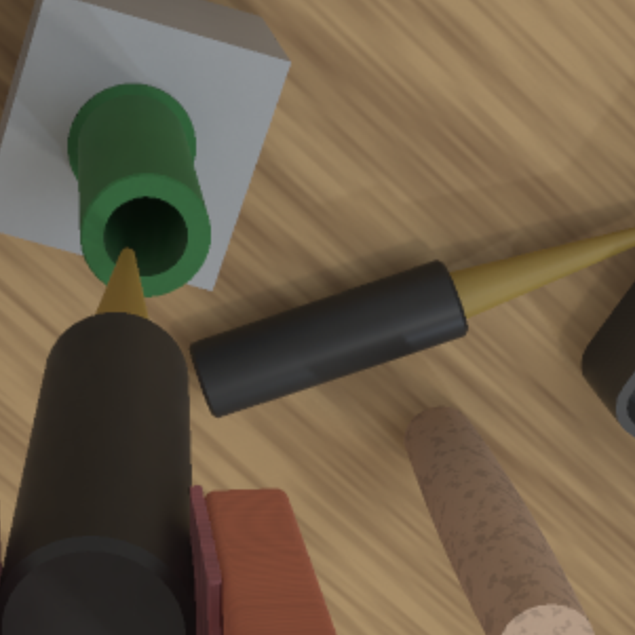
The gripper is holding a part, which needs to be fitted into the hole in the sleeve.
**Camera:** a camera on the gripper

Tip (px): (127, 254)
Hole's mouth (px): (145, 236)
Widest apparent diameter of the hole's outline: 85 px
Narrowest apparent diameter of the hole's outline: 79 px
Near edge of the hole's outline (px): (140, 197)
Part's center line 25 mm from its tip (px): (122, 304)
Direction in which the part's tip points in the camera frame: [0.07, -0.27, 0.96]
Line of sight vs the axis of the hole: 19 deg
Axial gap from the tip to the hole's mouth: 1.3 mm
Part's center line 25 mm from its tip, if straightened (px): (133, 310)
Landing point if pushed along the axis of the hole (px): (127, 252)
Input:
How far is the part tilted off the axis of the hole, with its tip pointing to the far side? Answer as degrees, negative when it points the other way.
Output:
3
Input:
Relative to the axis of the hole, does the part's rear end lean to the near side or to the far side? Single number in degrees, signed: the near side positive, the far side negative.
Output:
3
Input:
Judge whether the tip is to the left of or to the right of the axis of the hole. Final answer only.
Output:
Left
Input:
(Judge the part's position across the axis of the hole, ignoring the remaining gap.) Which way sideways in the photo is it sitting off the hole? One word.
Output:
left
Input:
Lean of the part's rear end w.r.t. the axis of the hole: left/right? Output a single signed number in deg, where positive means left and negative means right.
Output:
3
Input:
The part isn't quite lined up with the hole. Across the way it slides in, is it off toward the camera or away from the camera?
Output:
away
